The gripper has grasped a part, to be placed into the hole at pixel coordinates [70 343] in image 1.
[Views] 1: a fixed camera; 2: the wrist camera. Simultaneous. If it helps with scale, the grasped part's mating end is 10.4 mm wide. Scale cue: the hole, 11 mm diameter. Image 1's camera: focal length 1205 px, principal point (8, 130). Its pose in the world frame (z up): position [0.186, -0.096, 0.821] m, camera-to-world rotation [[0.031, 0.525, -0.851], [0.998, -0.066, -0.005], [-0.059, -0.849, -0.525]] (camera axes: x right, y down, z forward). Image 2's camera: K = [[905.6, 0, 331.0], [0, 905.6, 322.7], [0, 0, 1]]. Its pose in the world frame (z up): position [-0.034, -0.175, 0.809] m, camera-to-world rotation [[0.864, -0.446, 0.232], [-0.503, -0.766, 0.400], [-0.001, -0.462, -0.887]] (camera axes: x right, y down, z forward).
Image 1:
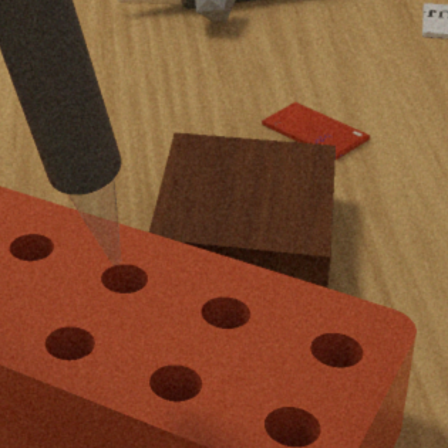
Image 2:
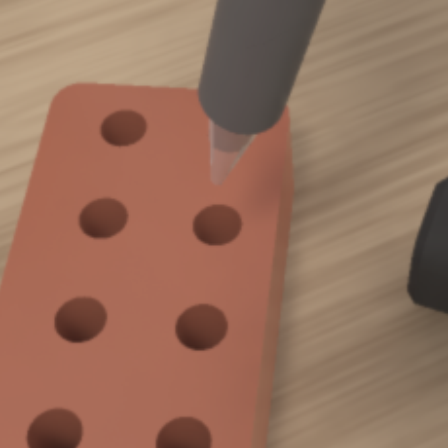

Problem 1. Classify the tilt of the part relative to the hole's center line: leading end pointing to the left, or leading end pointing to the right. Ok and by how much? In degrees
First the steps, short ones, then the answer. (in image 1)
Leading end at (116, 261)
50 mm back along its center line: (52, 73)
If it were straight, that would be at (112, 35)
The difference has a component of 61.3 px to the left
At about 5.81 px/mm, that's 61.3 / 5.81 = 10.6 mm
Its top leans asin(10.6 / 50) = 12° that way, so its leading end points to the right
=> Right, 12°
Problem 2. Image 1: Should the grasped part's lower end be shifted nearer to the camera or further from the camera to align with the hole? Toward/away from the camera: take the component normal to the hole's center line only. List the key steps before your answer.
Image 1: leading end at (116, 261), hole at (70, 343)
Image 2: leading end at (217, 180), hole at (201, 326)
Let g be the gap along the axis, d the offset away from image 1's camera, and s the offset to the right in image 1
s ≈ 10.0 mm
In image 1 it looks 15.6 mm out along the axis: 0.74 g + 0.67 d - 0.02 s = 15.6
In image 2 it looks 10.0 mm across the axis (right is positive): -0.99 d - 0.15 s = 10.0
Solving: g = 31.9 mm, d = -11.6 mm
=> Further
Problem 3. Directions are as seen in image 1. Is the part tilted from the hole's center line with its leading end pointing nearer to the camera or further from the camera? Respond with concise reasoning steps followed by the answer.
If it were straight, the part would be seen about 52° from end-on
It's seen about 42° from end-on
Its top leans 52 - 42 = 10° nearer to the camera, so its leading end points further from the camera
=> Further
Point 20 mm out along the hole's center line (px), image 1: (66, 271)
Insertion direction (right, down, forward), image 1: [0.06, 0.85, 0.53]
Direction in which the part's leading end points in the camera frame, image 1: [0.27, 0.71, 0.65]
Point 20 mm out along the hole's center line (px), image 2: (188, 278)
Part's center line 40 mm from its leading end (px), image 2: (257, 44)
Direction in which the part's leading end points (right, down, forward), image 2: [-0.26, 0.35, 0.90]
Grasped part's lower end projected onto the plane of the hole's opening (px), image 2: (233, 268)
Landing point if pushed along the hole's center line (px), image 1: (117, 379)
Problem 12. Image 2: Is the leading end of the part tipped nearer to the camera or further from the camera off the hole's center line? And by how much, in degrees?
Further, 10°
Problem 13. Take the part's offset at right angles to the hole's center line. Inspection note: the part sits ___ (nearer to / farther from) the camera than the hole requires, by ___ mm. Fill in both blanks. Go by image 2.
Farther from, 12.2 mm
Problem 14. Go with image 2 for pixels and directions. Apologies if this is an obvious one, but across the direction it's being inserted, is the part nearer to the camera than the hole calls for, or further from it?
further
